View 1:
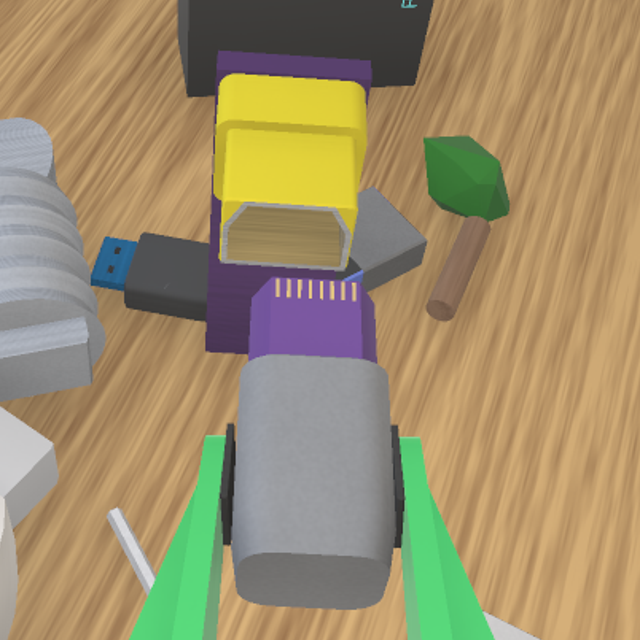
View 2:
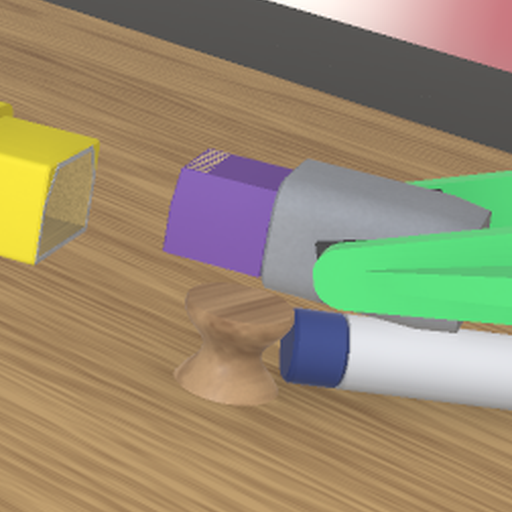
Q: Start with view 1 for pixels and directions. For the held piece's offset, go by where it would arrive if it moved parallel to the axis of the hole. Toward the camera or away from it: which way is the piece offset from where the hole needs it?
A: Toward
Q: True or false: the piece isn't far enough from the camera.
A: True
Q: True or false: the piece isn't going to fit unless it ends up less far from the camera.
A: False
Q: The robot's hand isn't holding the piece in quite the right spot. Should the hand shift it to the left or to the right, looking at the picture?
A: It should shift it to the left.
